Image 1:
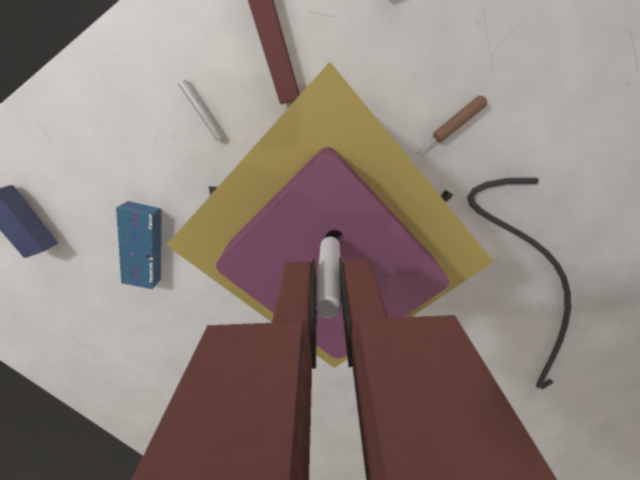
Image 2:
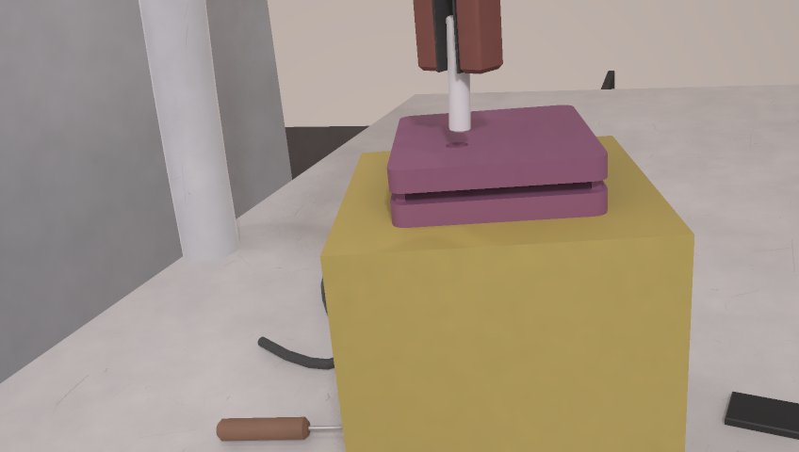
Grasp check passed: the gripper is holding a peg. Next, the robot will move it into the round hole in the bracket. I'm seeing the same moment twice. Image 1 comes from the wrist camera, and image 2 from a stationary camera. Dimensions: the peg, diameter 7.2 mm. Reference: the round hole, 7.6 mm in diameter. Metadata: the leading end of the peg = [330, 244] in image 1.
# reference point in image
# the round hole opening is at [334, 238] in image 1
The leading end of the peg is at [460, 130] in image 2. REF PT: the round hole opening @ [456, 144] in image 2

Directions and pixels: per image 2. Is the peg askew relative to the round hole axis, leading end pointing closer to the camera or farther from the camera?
farther
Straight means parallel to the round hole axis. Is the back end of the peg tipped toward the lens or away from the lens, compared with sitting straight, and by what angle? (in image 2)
Toward the lens, 2°
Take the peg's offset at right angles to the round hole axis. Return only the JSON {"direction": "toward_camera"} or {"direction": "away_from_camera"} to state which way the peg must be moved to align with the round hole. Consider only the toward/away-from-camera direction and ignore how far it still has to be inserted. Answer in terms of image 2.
{"direction": "away_from_camera"}
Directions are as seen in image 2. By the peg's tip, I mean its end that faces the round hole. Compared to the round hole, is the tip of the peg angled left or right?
Left.
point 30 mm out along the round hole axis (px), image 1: [338, 281]
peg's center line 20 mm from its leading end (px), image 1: [329, 273]
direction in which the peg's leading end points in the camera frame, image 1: [0.05, -0.45, 0.89]
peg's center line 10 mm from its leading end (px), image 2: [459, 100]
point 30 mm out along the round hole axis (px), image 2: [451, 55]
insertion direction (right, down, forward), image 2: [0.09, 0.94, 0.34]
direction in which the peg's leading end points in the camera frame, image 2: [0.05, 0.93, 0.38]
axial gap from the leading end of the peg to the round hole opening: 5.3 mm
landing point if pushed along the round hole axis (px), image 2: [461, 145]
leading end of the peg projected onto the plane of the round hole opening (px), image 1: [329, 238]
